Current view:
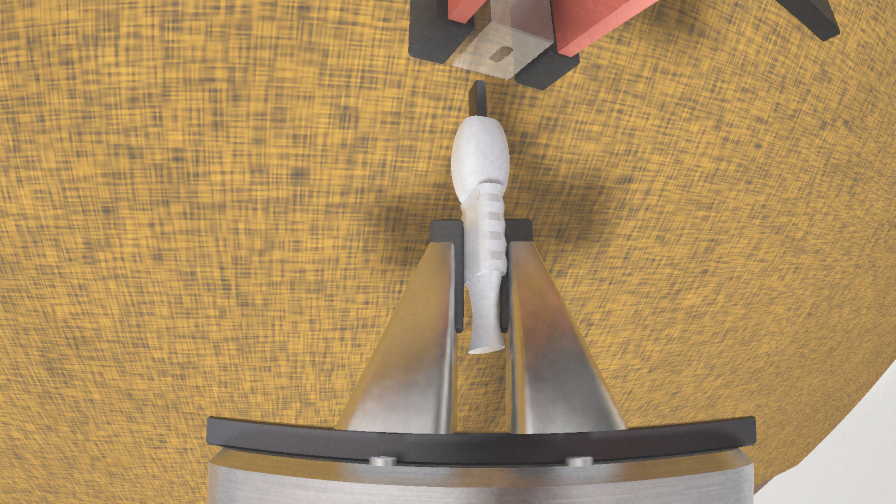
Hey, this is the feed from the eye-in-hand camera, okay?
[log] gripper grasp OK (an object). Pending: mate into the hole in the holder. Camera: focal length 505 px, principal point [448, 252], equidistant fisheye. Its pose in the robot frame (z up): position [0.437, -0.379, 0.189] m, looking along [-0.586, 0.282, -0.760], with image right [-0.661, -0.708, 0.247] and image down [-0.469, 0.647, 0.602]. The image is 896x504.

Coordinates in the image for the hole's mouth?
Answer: [500, 54]

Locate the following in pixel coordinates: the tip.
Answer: [476, 87]

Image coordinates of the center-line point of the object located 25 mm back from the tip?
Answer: [480, 179]

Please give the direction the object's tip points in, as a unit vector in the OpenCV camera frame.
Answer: [-0.01, -0.95, 0.31]

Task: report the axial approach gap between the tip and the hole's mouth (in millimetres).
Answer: 3.0

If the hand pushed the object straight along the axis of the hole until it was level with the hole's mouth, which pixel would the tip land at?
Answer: [476, 76]

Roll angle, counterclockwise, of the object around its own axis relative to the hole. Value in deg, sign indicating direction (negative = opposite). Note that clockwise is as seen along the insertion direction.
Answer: 8

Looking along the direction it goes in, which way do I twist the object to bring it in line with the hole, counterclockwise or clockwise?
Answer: Twist it 8° clockwise.

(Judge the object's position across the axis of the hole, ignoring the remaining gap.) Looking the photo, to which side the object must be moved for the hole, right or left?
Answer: Right

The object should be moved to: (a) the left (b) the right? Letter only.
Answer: b

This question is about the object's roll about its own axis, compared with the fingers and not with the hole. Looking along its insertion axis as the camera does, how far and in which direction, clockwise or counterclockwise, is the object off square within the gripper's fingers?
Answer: It's 21° clockwise off square in the fingers.

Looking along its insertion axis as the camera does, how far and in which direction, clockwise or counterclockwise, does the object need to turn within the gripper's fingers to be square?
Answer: It needs to turn 21° counterclockwise in the fingers.

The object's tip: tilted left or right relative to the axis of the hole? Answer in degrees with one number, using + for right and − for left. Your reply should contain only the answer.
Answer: -1

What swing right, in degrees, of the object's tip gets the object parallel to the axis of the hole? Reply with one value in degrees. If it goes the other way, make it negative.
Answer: 1

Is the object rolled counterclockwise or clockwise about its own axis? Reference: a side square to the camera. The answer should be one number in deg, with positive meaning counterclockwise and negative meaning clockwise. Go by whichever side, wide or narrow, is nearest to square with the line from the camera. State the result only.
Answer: -21

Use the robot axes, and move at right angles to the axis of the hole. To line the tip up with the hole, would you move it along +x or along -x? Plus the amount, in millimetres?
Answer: 3.5 mm +x

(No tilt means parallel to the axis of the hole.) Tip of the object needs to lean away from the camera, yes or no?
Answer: No

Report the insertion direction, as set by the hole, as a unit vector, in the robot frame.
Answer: [0.35, -0.59, -0.73]

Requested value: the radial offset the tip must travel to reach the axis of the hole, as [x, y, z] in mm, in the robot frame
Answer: [3.5, -7.6, 7.8]

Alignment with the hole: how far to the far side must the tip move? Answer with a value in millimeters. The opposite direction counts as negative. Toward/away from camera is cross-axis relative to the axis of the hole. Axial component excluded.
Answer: -9.8

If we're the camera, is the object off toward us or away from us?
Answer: away from us
